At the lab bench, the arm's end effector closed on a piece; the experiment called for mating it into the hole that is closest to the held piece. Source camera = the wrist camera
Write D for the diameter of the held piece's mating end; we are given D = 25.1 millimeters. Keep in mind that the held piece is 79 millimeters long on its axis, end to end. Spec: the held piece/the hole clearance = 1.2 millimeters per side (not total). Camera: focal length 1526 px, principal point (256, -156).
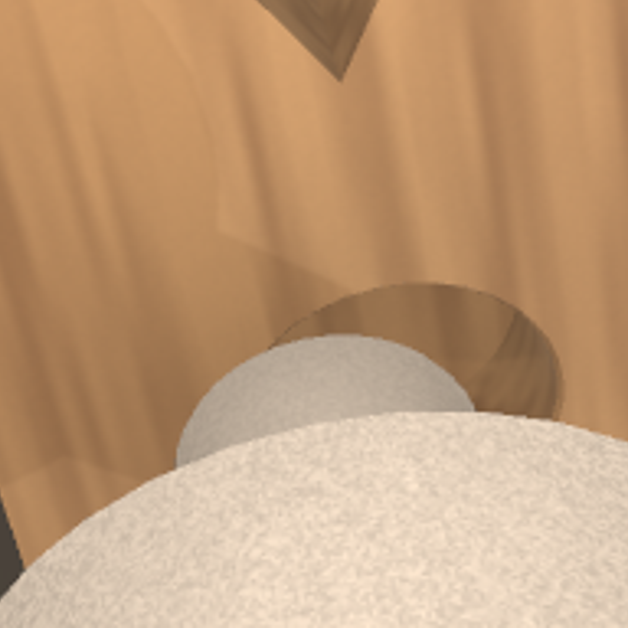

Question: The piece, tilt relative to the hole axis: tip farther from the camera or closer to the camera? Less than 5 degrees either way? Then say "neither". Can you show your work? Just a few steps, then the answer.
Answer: If it were straight, the piece would be seen about 47° from end-on
It's seen about 48° from end-on
Its tail end leans 48 - 47 = 1° farther from the camera, so its tip points closer to the camera
=> neither

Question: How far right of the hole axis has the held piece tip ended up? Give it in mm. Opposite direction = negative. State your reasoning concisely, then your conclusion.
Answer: Tip at (326, 446), hole at (400, 414)
Gap along the axis ≈ 3.1 mm
Pushed straight in, it lands at (321, 418)
Its miss has a component of 77.9 px left
Scale that way ≈ 11.91 px/mm
Offset = 77.9 / 11.91 = 6.5 mm
=> -6.5

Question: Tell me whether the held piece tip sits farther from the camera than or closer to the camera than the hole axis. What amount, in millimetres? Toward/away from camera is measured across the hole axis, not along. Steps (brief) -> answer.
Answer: Tip at (326, 446), hole at (400, 414)
Gap along the axis ≈ 3.1 mm
Pushed straight in, it lands at (321, 418)
Its miss has a component of 15.3 px closer to the camera
Scale that way ≈ 8.78 px/mm
Offset = 15.3 / 8.78 = 1.7 mm
=> 1.7 mm closer
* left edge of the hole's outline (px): (242, 452)
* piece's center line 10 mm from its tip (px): (345, 549)
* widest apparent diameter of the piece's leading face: 289 px
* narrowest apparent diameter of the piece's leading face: 209 px
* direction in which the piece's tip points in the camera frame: [-0.10, -0.43, 0.90]
